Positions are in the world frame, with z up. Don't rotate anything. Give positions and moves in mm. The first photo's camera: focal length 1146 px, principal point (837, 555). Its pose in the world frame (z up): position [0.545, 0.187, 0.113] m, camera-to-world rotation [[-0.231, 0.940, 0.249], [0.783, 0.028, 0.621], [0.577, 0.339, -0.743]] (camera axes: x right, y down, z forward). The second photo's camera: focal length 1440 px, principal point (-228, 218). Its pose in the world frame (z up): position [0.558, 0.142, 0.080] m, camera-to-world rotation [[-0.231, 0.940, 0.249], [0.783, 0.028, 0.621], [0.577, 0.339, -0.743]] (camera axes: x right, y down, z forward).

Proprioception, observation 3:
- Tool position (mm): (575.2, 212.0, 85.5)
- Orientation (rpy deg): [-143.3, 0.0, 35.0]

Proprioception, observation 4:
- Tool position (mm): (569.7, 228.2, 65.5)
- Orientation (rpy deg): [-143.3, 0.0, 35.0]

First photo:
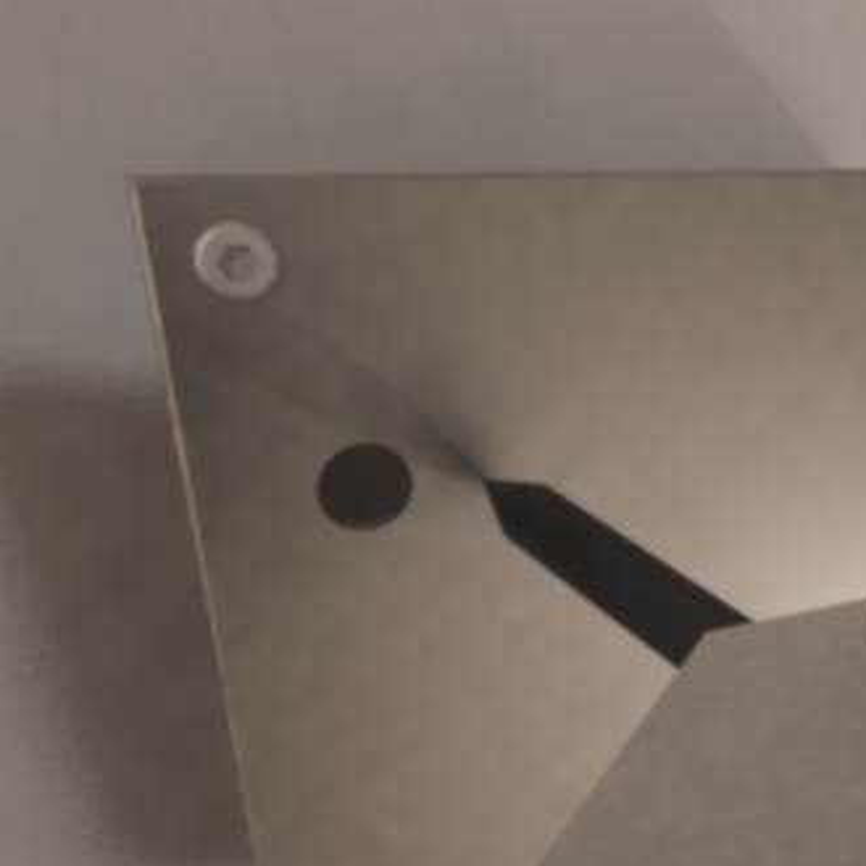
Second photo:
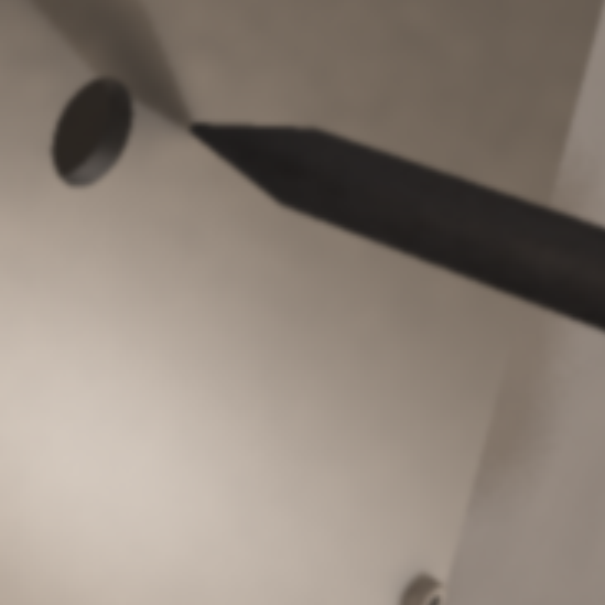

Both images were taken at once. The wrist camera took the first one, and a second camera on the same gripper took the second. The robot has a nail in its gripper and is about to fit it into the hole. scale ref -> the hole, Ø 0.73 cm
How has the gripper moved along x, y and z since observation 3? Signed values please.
(-5.5, 16.2, -20.0)
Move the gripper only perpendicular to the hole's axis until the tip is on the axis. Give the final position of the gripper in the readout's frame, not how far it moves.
(570.7, 218.6, 65.5)
